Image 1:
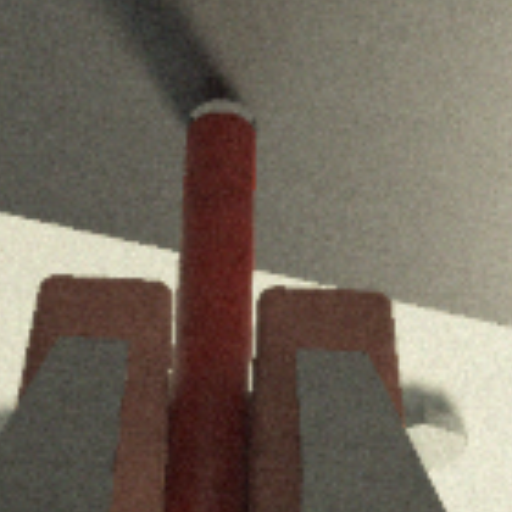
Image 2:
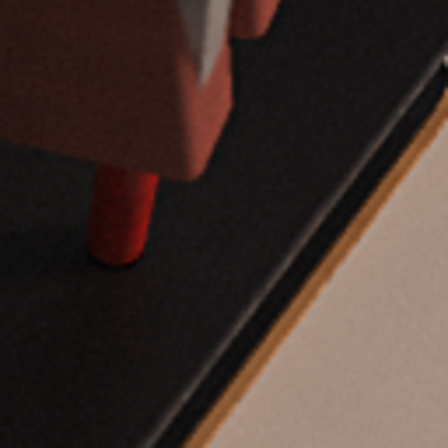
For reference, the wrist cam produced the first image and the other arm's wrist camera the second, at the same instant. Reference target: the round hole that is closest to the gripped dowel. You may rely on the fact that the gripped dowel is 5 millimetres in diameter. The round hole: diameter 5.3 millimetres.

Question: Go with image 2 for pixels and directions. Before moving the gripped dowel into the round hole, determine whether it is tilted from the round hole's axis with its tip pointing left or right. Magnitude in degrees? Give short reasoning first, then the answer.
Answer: Tip at (115, 239)
10 mm back along its center line: (126, 175)
If it were straight, that would be at (125, 175)
The difference has a component of 0.1 px right
At about 12.38 px/mm, that's 0.1 / 12.38 = 0.0 mm
Its rear end leans asin(0.0 / 10) = 0° that way
=> 0°
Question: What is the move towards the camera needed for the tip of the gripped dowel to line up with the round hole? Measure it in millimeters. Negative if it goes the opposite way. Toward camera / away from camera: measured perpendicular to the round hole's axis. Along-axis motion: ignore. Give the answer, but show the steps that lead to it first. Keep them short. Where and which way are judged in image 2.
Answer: Image 2: tip at (115, 239), round hole at (114, 246)
Image 1: tip at (221, 138), round hole at (221, 129)
Let g be the gap along the axis, d the offset away from image 2's camera, and s the offset to the right in image 2
s ≈ 0.0 mm
In image 2 it looks 0.6 mm out along the axis: 0.52 g + 0.85 d = 0.6
In image 1 it looks 0.7 mm out along the axis: 0.61 g - 0.18 d + 0.77 s = 0.7
Solving: g = 1.1 mm, d = 0.0 mm
=> 0.0
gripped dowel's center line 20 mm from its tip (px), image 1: (212, 330)
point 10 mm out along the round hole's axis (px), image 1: (217, 218)
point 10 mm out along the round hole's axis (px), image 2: (125, 183)
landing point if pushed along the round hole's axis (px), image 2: (114, 246)
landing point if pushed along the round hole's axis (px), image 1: (221, 129)
